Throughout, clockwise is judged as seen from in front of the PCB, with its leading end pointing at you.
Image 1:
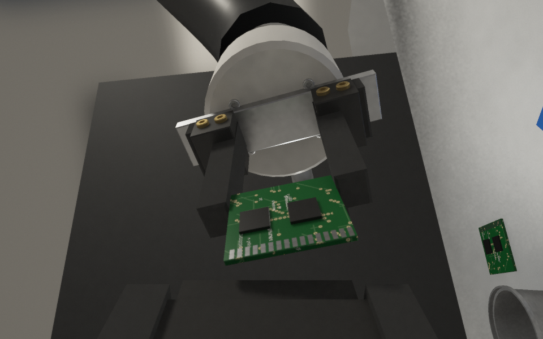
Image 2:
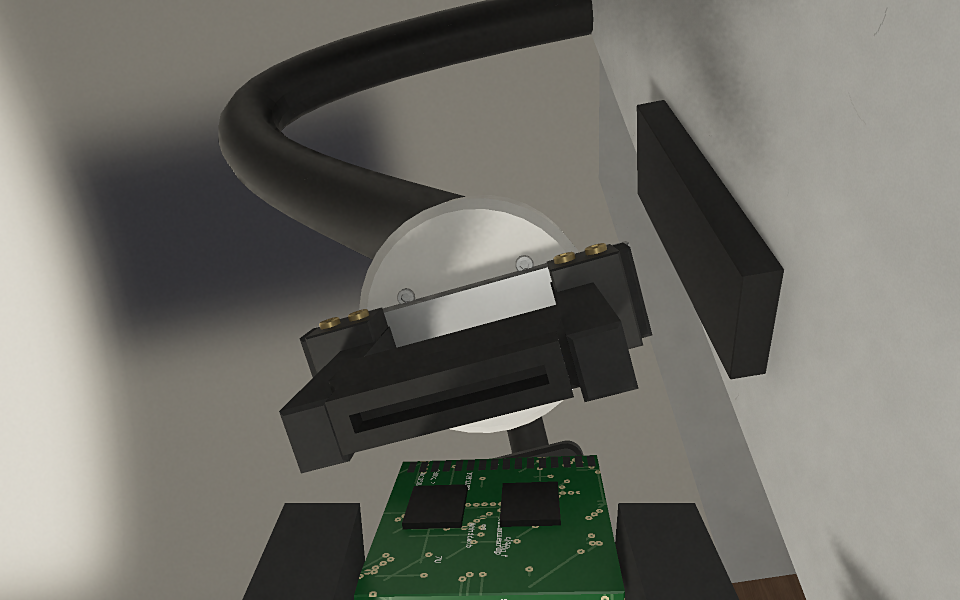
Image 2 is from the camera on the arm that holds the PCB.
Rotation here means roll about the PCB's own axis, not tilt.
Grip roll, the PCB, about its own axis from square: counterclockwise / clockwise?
Clockwise
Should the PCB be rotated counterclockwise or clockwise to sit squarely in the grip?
Counterclockwise
